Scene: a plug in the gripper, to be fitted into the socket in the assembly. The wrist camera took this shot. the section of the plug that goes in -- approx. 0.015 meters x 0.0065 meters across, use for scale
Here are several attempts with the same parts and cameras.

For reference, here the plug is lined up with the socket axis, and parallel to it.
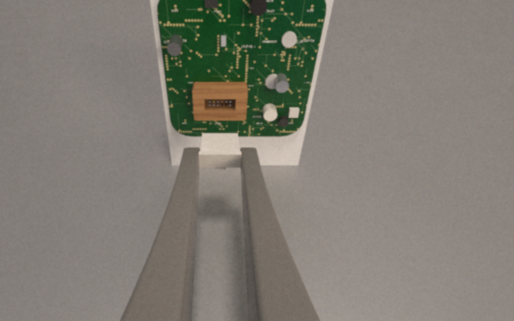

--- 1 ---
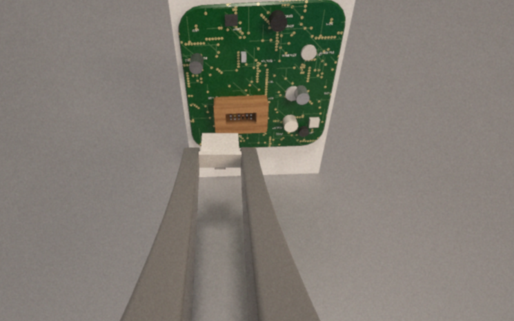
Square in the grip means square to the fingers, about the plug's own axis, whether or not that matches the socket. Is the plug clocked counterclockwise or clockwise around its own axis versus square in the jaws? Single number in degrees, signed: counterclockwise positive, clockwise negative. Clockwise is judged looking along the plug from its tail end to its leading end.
0
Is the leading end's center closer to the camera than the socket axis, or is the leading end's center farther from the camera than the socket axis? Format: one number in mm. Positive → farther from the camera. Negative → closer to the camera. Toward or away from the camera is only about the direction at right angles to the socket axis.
-7

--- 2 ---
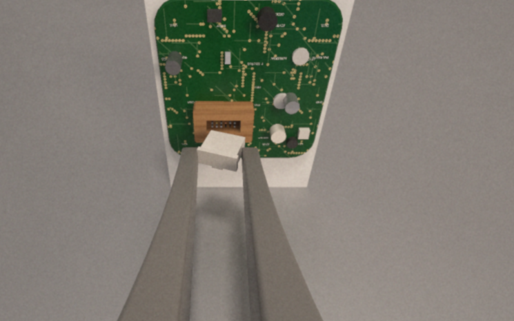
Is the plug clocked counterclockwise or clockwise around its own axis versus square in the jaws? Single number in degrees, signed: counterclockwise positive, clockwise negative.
0
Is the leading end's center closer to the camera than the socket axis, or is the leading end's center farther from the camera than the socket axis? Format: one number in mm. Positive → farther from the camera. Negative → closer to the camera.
0

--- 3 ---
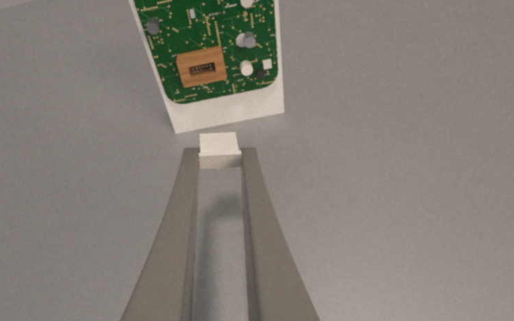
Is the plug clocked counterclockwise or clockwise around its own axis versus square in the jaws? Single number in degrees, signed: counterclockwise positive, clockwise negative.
0
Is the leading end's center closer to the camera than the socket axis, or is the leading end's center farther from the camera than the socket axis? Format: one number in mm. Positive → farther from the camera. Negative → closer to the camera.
-2
